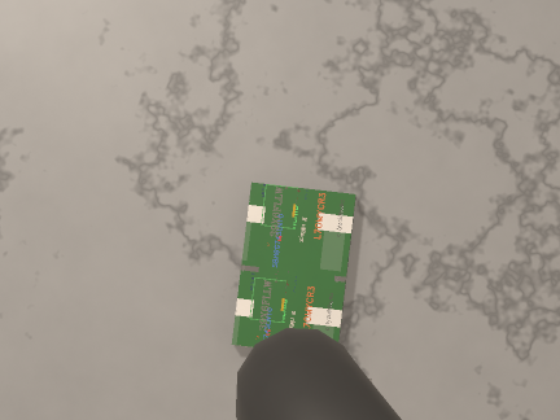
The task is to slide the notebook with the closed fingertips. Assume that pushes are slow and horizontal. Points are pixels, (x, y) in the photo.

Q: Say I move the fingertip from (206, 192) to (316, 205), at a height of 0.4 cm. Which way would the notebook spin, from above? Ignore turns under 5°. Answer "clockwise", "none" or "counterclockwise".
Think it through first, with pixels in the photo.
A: In the photo, it goes mostly right.
The center of mass is at (294, 269).
The push's line passes above the center of mass.
Pushing right, above the center of mass, turns it clockwise.
Answer: clockwise
